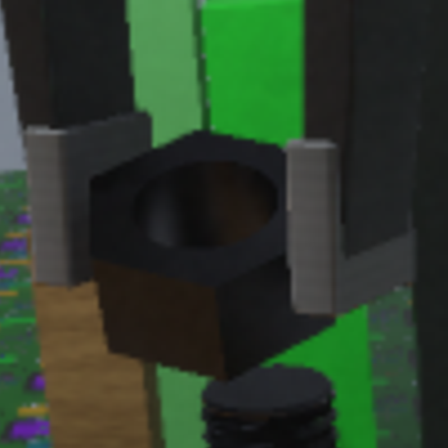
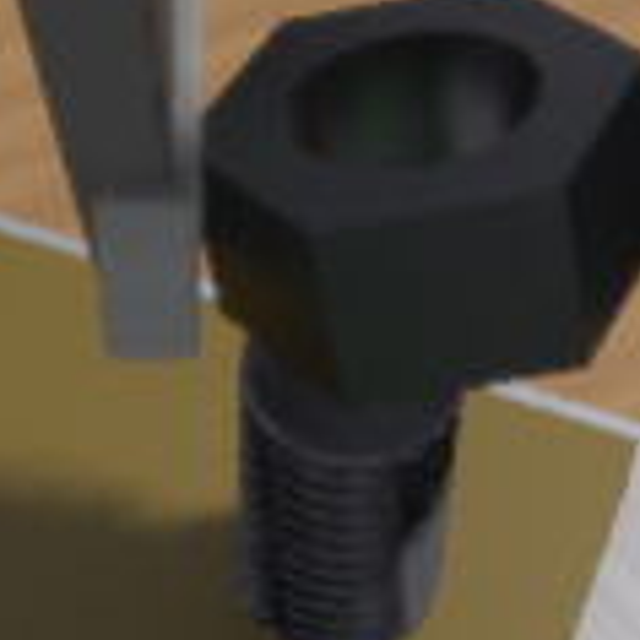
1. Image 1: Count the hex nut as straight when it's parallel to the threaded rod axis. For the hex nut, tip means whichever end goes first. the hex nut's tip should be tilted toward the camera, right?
yes

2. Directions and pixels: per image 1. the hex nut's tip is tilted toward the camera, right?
no

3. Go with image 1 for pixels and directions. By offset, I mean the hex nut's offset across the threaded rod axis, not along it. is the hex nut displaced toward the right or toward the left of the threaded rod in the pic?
toward the left

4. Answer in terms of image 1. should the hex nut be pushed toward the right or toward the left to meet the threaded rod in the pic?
toward the right

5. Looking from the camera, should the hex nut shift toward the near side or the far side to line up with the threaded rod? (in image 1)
Near side
